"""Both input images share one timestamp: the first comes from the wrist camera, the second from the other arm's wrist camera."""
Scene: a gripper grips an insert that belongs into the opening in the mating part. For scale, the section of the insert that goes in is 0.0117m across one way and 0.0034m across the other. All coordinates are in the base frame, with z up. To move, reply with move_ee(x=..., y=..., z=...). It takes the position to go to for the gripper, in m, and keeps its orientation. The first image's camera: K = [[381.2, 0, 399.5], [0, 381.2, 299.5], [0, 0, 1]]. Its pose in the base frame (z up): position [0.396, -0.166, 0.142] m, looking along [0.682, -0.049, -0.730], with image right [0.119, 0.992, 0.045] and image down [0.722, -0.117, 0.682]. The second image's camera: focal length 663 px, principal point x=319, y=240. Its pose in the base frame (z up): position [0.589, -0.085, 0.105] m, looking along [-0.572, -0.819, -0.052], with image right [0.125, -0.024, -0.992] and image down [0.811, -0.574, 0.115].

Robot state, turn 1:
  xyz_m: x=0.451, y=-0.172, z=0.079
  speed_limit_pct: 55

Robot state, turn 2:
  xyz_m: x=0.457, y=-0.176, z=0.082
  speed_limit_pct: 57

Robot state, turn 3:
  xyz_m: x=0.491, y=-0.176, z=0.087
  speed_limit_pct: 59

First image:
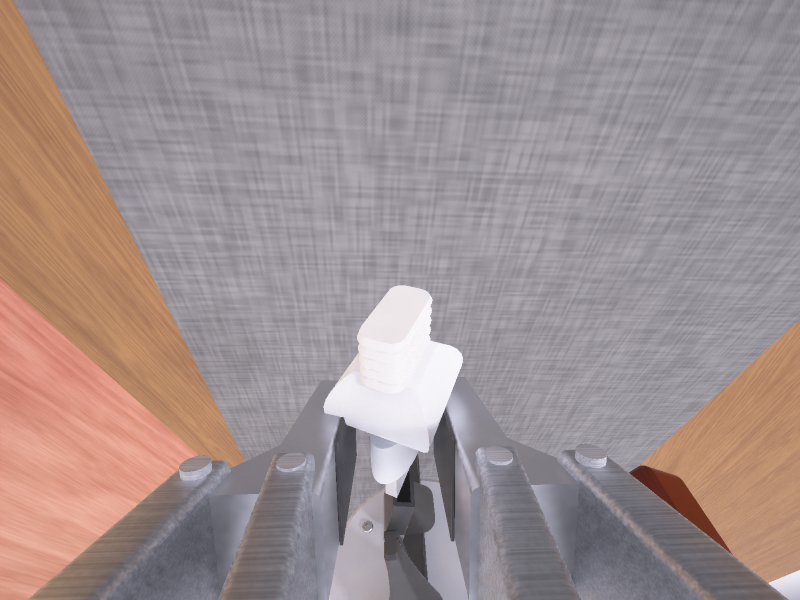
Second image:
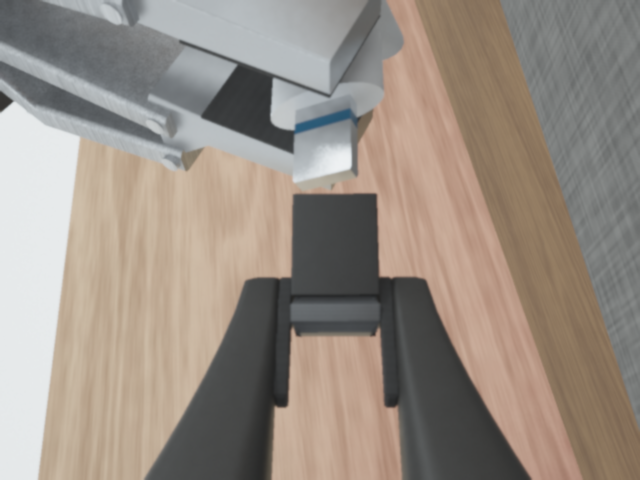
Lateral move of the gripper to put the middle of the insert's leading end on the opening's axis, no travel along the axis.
move_ee(x=0.492, y=-0.174, z=0.085)

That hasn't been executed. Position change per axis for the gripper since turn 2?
x=0.034, y=0.000, z=0.005

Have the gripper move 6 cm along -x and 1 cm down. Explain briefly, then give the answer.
Now at x=0.491, y=-0.176, z=0.087
Move by x=-0.060, y=0.000, z=-0.010
x: 0.491 - 0.060 = 0.431
y: -0.176 + 0.000 = -0.176
z: 0.087 - 0.010 = 0.077
Answer: move_ee(x=0.431, y=-0.176, z=0.077)
